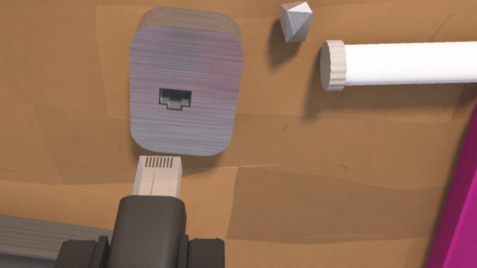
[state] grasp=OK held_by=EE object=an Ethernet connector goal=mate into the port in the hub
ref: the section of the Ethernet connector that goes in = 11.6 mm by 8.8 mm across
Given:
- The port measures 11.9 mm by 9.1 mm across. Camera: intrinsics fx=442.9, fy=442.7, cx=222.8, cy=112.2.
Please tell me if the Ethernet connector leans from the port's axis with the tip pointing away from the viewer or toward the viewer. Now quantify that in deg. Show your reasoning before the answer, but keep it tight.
If it were straight, the Ethernet connector would be seen about 43° from end-on
It's seen about 56° from end-on
Its rear end leans 56 - 43 = 13° away from the viewer, so its tip points toward the viewer
Final answer: 13° toward
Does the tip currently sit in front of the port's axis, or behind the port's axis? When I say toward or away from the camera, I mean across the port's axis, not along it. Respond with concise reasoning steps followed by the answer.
Tip at (161, 162), port at (175, 97)
Gap along the axis ≈ 57.2 mm
Pushed straight in, it lands at (177, 63)
Its miss has a component of 34.1 px toward the viewer
Scale that way ≈ 2.08 px/mm
Offset = 34.1 / 2.08 = 16.4 mm
Final answer: in front
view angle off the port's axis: 35°
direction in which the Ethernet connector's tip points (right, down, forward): [0.03, -0.75, 0.66]
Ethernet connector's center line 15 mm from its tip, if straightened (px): (155, 201)
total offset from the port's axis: 16.4 mm
